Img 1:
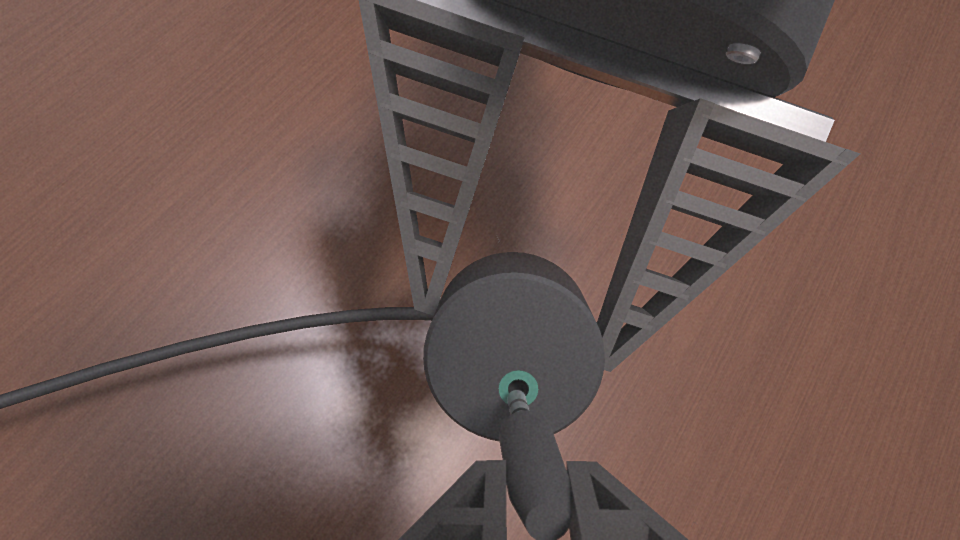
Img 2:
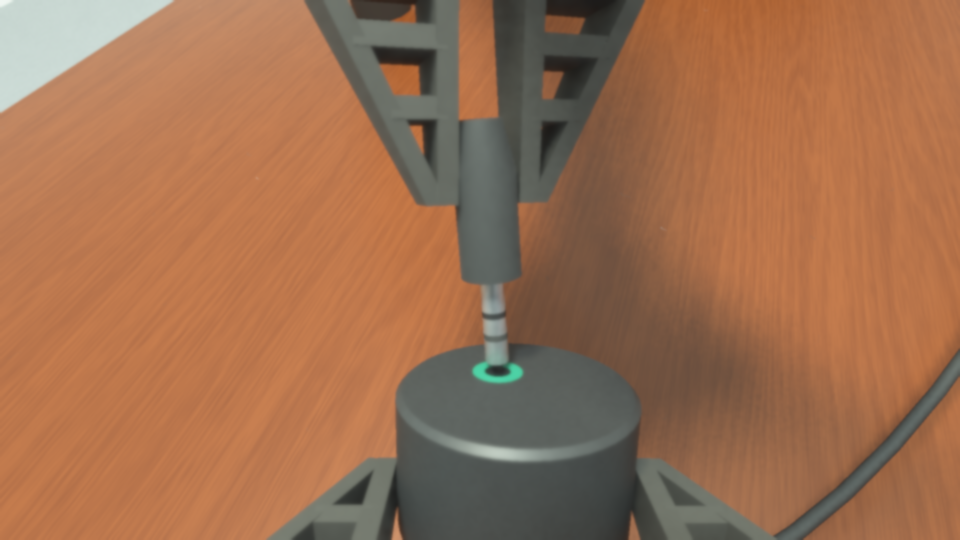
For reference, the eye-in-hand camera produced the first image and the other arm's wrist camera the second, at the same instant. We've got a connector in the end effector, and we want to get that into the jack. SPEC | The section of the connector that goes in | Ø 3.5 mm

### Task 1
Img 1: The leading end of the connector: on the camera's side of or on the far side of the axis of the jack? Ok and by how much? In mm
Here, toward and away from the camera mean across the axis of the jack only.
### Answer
1.4 mm to the far side

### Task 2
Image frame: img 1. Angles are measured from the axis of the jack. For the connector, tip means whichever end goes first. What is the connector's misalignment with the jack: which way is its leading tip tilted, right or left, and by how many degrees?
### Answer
Left, 6 degrees

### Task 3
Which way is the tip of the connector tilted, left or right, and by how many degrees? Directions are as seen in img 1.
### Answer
Left, 6 degrees
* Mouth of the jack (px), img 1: (518, 388)
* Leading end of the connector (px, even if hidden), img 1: (515, 397)
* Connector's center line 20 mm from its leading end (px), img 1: (530, 454)
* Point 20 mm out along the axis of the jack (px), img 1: (521, 444)
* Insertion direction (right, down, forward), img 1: [0.04, -0.23, 0.97]
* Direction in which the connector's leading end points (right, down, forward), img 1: [-0.05, -0.22, 0.97]
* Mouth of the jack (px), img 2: (497, 371)
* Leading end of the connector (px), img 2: (497, 363)
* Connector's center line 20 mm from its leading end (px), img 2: (488, 235)
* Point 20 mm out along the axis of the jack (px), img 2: (501, 240)
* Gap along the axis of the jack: 0.7 mm
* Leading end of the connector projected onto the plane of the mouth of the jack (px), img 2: (497, 367)
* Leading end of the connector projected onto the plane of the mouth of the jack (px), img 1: (515, 395)
